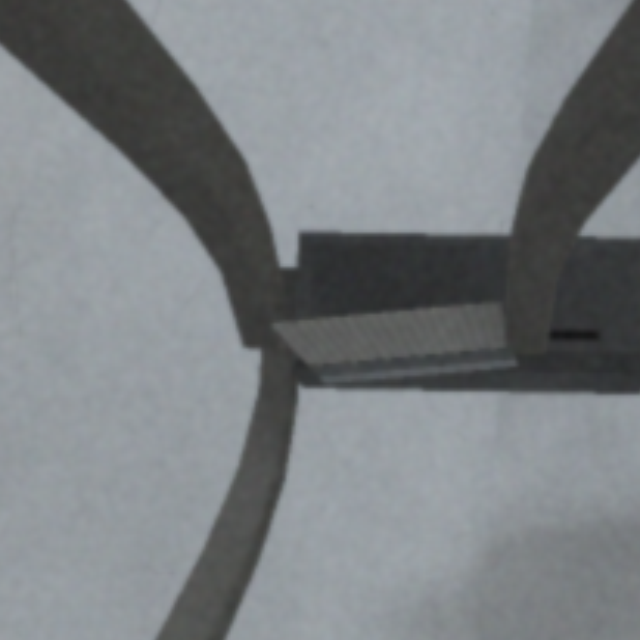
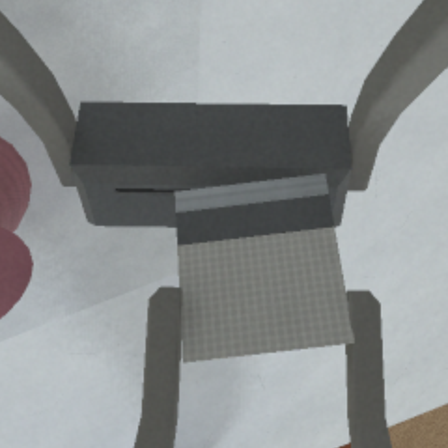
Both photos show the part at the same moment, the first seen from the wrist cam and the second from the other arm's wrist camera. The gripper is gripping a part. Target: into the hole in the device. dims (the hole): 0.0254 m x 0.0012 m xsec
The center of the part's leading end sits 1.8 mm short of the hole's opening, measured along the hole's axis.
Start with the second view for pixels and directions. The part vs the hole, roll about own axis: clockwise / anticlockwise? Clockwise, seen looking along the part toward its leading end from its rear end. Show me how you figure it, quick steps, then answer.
Across its leading end, its midline runs from [177, 192] to [322, 174]
Matched to the hole, that would run from [177, 189] to [322, 178]
So it's rolled about 5° anticlockwise
=> Anticlockwise
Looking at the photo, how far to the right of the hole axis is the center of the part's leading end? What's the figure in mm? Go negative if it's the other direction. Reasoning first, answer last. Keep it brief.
Leading end at [250, 183], hole at [189, 192]
Gap along the axis ≈ 1.8 mm
Pushed straight in, it lands at [250, 174]
Its miss has a component of 59.4 px to the right
Scale that way ≈ 5.96 px/mm
Offset = 59.4 / 5.96 = 10.0 mm
=> +10.0
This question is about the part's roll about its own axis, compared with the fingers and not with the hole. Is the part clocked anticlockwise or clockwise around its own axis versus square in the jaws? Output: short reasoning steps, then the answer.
Across its leading end, its midline runs from [177, 192] to [322, 174]
Square in the fingers, that would run from [177, 189] to [322, 178]
So it's rolled about 5° anticlockwise
=> Anticlockwise
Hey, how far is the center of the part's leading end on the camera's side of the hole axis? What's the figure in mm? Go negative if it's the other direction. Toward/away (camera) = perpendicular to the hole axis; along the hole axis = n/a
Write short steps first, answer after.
The second view: leading end at [250, 183], hole at [189, 192]
The first view: leading end at [420, 372], hole at [501, 333]
Let g be the gap along the axis, d the offset away from the second view's camera, and s the offset to the right in the second view
s ≈ 10.0 mm
In the second view it looks -2.1 mm out along the axis: 0.84 g + 0.54 d - 0.02 s = -2.1
In the first view it looks -6.4 mm out along the axis: 0.24 g + 0.97 d - 0.08 s = -6.4
Solving: g = 1.7 mm, d = -6.2 mm
=> +6.2
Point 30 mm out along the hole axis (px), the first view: [510, 267]
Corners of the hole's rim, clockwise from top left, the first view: [403, 327], [598, 331], [598, 340], [403, 336]
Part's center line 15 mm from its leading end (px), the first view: [404, 345]
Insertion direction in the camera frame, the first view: [-0.01, 0.25, 0.97]
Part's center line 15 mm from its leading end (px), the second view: [259, 265]
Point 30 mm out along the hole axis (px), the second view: [178, 361]
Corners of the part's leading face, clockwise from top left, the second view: [177, 191], [322, 173], [322, 175], [178, 193]
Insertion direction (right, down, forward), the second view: [0.02, -0.82, 0.58]
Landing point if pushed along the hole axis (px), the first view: [421, 375]
